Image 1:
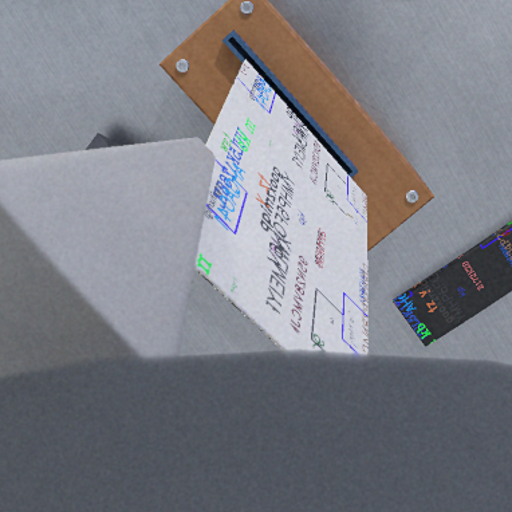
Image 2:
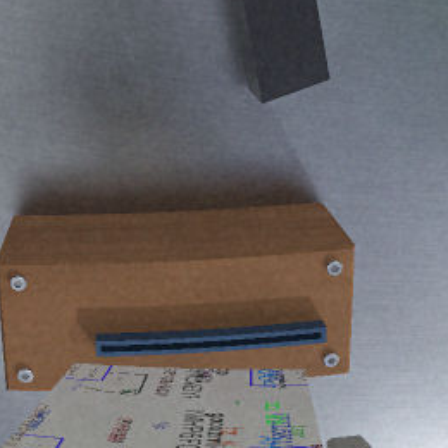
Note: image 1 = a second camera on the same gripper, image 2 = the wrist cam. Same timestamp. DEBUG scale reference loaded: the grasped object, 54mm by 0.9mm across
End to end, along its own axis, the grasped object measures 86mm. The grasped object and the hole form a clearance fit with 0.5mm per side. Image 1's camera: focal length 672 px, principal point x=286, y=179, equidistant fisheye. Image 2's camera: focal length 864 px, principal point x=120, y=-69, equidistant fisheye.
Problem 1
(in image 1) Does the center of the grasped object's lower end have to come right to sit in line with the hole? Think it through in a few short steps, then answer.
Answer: Leading end at x=307, y=130, hole at x=291, y=106
Gap along the axis ≈ 12.8 mm
Pushed straight in, it lands at x=307, y=123
Its miss has a component of 15.7 px right
Scale that way ≈ 3.32 px/mm
Offset = 15.7 / 3.32 = 4.7 mm
Answer: no

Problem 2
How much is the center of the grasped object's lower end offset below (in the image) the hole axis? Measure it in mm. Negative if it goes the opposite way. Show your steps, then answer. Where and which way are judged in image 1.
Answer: Leading end at x=307, y=130, hole at x=291, y=106
Gap along the axis ≈ 12.8 mm
Pushed straight in, it lands at x=307, y=123
Its miss has a component of 16.6 px down in the image
Scale that way ≈ 3.28 px/mm
Offset = 16.6 / 3.28 = 5.1 mm
Answer: 5.1

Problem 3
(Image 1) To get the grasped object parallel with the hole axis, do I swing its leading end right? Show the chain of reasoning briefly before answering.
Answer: Leading end at x=307, y=130
50 mm back along its center line: x=292, y=228
If it were straight, that would be at x=312, y=173
The difference has a component of 19.1 px left
At about 4.67 px/mm, that's 19.1 / 4.67 = 4.1 mm
Its tail end leans asin(4.1 / 50) = 5° that way, so its leading end points right
Answer: no

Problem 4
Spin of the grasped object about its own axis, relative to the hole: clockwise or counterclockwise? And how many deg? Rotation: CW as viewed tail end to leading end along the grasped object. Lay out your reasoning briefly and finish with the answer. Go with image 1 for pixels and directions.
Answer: Across its leading end, its midline runs from x=248, y=64 to x=362, y=193
Matched to the hole, that would run from x=245, y=65 to x=364, y=191
So it's rolled about 2° clockwise
Answer: clockwise, 2°

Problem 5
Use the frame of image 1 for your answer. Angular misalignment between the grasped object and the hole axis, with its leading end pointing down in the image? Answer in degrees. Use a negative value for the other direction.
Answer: -15

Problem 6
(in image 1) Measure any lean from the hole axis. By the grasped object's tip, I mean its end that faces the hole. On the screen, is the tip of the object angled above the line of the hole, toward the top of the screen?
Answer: Yes

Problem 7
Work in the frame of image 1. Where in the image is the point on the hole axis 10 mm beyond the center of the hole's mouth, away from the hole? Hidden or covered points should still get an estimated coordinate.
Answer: x=291, y=111

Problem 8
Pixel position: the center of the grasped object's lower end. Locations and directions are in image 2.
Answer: x=188, y=370

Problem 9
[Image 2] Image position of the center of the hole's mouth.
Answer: x=212, y=344

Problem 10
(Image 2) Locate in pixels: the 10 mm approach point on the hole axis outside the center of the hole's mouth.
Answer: x=216, y=362

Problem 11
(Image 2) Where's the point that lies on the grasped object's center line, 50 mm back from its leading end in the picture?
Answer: x=168, y=439

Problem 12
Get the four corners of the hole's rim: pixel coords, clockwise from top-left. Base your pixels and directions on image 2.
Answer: x=103, y=345, x=319, y=332, x=319, y=338, x=103, y=352

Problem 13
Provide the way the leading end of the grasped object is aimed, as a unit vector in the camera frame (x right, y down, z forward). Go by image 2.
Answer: [0.15, 0.24, 0.96]

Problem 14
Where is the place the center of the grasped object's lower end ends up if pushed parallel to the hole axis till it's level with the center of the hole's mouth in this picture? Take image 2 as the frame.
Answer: x=184, y=346

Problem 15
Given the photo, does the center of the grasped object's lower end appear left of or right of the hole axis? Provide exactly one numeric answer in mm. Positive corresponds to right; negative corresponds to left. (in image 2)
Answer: -6.9

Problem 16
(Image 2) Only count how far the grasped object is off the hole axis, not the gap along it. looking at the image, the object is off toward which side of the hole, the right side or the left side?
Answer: the left side

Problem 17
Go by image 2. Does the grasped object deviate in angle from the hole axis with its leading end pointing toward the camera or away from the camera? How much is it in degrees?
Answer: away, 15°

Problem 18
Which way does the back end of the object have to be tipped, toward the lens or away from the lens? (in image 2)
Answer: Away from the lens
